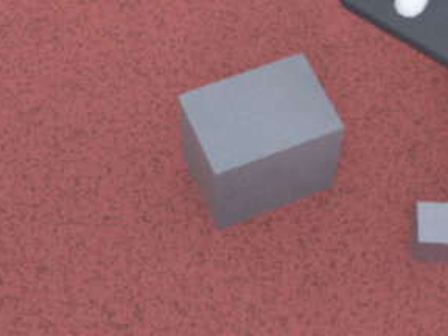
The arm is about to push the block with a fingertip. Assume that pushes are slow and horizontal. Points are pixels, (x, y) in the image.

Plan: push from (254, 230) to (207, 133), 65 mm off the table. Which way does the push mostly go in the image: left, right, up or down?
up

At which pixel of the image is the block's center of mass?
(258, 143)

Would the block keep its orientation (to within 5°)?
No
